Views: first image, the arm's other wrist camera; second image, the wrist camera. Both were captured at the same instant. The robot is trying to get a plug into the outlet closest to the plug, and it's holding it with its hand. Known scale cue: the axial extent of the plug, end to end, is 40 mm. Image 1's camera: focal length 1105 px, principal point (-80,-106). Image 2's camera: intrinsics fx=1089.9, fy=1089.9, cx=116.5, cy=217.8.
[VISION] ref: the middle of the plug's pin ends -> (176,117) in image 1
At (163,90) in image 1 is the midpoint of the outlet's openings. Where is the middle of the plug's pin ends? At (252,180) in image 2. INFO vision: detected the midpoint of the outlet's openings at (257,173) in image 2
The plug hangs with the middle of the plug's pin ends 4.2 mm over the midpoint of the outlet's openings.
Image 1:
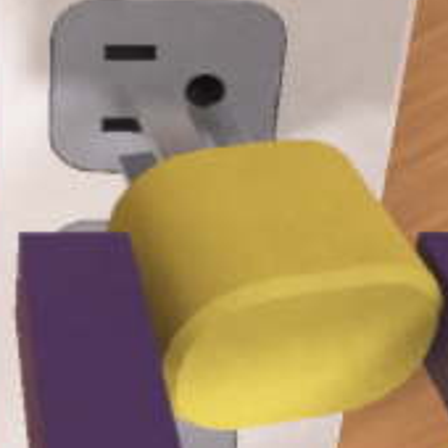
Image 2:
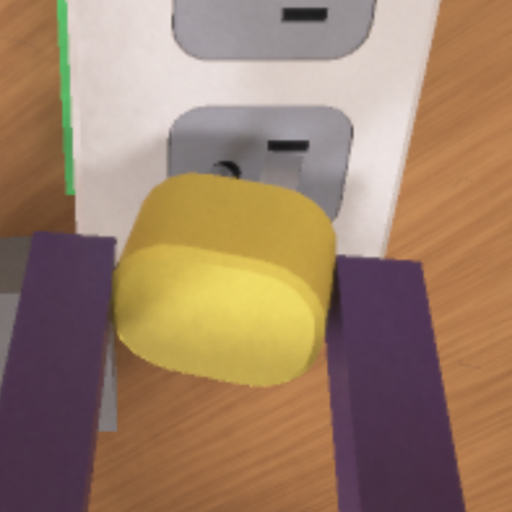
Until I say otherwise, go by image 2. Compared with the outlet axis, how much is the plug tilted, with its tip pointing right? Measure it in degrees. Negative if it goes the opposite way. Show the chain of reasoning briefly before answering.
Tip at (252,180)
30 mm back along its center line: (223,282)
If it were straight, that would be at (269,300)
The difference has a component of 42.4 px left
At about 6.32 px/mm, that's 42.4 / 6.32 = 6.7 mm
Its tail end leans asin(6.7 / 30) = 13° that way, so its tip points right
Answer: 13
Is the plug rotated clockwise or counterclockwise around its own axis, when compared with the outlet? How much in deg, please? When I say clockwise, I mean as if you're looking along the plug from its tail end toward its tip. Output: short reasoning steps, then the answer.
Across its tip, its midline runs from (207,172) to (297,188)
Matched to the outlet, that would run from (207,174) to (298,187)
So it's rolled about 2° clockwise
Answer: clockwise, 2°
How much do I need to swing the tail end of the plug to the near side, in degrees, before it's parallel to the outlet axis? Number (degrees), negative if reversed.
-9
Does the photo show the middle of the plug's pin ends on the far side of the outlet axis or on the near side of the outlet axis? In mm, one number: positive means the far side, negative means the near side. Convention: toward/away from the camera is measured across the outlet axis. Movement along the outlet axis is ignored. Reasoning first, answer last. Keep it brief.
Image 2: tip at (252,180), outlet at (257,173)
Image 1: tip at (176,117), outlet at (163,90)
Let g be the gap along the axis, d the offset away from image 2's camera, and s the offset to the right in image 2
s ≈ -1.0 mm
In image 2 it looks 1.2 mm out along the axis: 0.64 g + 0.77 d = 1.2
In image 1 it looks 4.1 mm out along the axis: 0.58 g - 0.81 d - 0.02 s = 4.1
Solving: g = 4.3 mm, d = -2.0 mm
Answer: -2.0
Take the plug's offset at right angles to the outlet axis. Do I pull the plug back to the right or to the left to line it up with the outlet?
right
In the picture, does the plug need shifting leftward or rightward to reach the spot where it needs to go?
It needs shifting rightward.
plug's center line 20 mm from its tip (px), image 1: (233,223)
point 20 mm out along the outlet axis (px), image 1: (181,180)
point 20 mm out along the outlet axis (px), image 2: (268,247)
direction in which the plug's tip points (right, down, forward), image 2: [0.25, -0.57, 0.79]
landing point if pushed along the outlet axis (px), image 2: (250,165)
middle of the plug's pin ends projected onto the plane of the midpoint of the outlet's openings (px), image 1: (172,100)
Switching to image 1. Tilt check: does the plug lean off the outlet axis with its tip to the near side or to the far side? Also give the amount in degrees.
near side, 9°
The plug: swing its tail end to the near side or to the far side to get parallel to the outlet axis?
near side
